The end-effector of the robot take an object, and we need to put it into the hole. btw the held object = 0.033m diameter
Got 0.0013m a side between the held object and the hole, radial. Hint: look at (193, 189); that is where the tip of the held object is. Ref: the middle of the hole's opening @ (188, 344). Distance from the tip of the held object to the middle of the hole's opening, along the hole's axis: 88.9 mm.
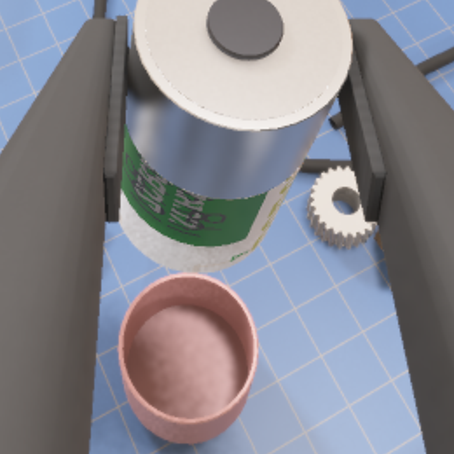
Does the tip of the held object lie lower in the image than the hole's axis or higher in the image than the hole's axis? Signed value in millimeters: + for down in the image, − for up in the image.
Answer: -7.7
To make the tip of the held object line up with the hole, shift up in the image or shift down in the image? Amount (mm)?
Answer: 7.7 mm down
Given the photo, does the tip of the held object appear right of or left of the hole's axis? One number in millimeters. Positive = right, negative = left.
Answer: 0.0
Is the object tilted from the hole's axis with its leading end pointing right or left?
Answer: left
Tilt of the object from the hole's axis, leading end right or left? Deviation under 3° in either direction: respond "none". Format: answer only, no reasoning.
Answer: left
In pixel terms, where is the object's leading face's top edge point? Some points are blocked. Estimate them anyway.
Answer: (192, 114)
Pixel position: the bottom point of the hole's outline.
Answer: (189, 418)
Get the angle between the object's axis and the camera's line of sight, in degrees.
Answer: 23
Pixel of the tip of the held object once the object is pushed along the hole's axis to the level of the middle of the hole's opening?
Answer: (187, 314)
